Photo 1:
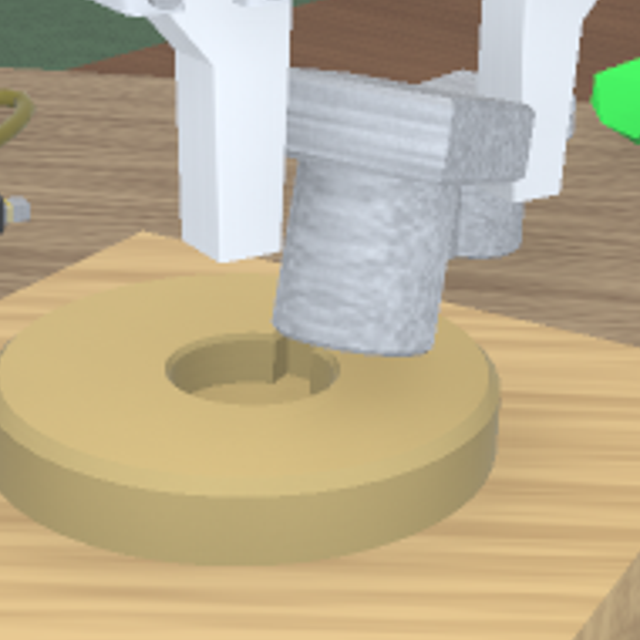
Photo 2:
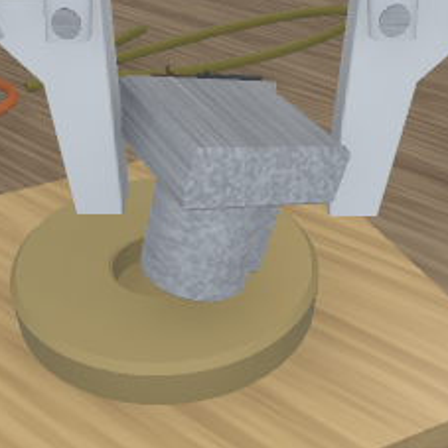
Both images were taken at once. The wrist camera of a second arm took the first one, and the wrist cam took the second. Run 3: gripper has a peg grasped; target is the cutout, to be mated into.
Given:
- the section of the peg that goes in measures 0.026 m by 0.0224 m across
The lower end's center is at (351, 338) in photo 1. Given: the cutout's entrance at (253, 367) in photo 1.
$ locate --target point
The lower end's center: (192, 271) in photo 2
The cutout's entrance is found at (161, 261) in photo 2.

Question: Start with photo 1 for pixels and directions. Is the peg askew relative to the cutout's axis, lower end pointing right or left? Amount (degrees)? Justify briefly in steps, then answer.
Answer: Lower end at (351, 338)
30 mm back along its center line: (387, 121)
If it were straight, that would be at (362, 127)
The difference has a component of 25.8 px right
At about 7.37 px/mm, that's 25.8 / 7.37 = 3.5 mm
Its top leans asin(3.5 / 30) = 7° that way, so its lower end points left
Answer: 7° left
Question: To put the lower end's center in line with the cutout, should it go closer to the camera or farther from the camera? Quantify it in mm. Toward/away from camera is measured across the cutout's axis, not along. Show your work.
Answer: Photo 1: lower end at (351, 338), cutout at (253, 367)
Photo 2: lower end at (192, 271), cutout at (161, 261)
Let g be the gap along the axis, d the offset away from photo 1's camera, and s the offset to the right in photo 1
s ≈ 13.4 mm
In photo 1 it looks 4.0 mm out along the axis: 0.91 g + 0.41 d - 0.01 s = 4.0
In photo 2 it looks 6.4 mm across the axis (right is positive): 0.66 d + 0.75 s = 6.4
Solving: g = 7.0 mm, d = -5.5 mm
Answer: 5.5 mm farther
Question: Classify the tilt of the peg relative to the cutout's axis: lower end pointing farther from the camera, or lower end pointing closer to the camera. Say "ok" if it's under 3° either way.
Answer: Closer
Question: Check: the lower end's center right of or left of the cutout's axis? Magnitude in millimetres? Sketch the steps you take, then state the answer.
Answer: Lower end at (351, 338), cutout at (253, 367)
Gap along the axis ≈ 7.0 mm
Pushed straight in, it lands at (349, 386)
Its miss has a component of 96.9 px right
Scale that way ≈ 7.24 px/mm
Offset = 96.9 / 7.24 = 13.4 mm
Answer: 13.4 mm right
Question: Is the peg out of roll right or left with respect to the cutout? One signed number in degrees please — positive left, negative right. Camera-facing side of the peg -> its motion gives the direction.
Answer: -2
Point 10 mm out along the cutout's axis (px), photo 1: (255, 299)
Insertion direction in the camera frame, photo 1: [-0.07, 0.98, 0.18]
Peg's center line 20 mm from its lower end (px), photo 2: (214, 186)
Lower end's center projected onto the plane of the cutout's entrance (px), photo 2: (193, 296)
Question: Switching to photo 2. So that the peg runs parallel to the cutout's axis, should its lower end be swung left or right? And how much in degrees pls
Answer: 13° right
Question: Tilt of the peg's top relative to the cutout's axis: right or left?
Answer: Right
